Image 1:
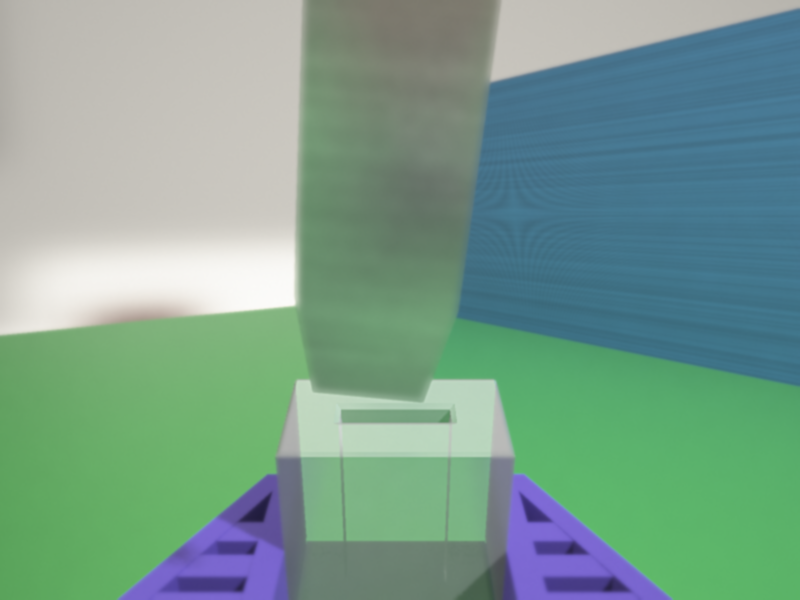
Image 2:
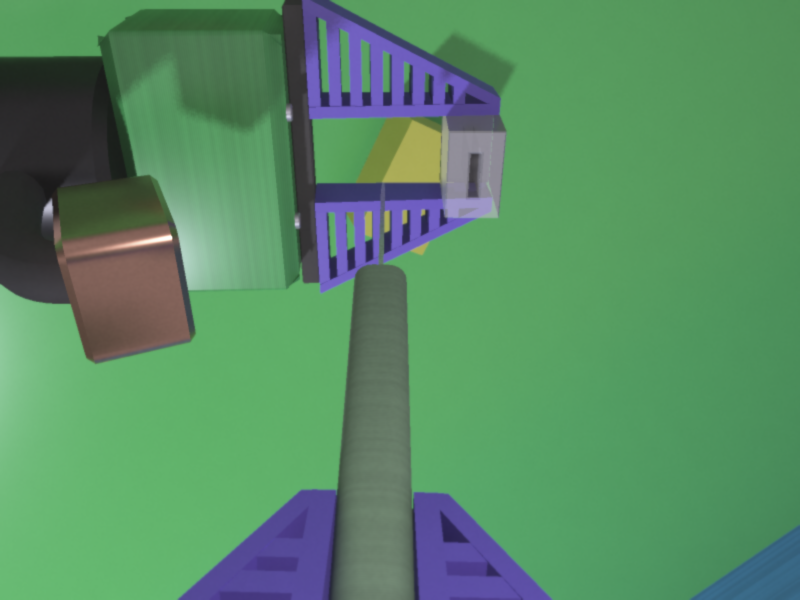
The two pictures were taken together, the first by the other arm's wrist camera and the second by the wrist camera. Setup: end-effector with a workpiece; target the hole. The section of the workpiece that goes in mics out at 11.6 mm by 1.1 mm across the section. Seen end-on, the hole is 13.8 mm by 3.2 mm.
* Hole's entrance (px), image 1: (395, 412)
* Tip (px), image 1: (368, 395)
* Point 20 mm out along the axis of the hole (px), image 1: (395, 261)
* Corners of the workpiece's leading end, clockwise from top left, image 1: (314, 387), (422, 398), (422, 402), (313, 391)
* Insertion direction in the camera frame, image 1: [0.00, 0.91, 0.41]
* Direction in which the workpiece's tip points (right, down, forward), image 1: [-0.09, 0.91, 0.41]
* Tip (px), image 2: (382, 196)
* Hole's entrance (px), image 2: (474, 176)
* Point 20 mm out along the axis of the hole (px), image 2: (481, 204)
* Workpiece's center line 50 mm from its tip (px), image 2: (379, 311)
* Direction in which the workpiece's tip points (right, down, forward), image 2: [0.00, -0.60, 0.80]
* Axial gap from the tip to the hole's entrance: 20 mm
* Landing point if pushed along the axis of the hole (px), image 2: (384, 169)
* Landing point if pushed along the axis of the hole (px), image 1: (372, 583)

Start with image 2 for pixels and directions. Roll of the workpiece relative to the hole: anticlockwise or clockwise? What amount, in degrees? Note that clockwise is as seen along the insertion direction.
Clockwise, 1.9 degrees

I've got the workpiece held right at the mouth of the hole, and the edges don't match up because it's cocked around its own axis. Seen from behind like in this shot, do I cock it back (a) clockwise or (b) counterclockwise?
b

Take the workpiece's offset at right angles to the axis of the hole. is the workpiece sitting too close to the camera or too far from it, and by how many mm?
too close to the camera, 5 mm

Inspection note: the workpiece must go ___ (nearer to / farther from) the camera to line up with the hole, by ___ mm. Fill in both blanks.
Farther from, 5 mm

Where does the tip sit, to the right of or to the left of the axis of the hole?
Left

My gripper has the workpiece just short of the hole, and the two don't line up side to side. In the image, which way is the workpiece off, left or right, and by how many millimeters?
Left, 26 mm

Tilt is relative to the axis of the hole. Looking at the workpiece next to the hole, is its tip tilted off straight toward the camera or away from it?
Its tip is tilted off toward the camera.
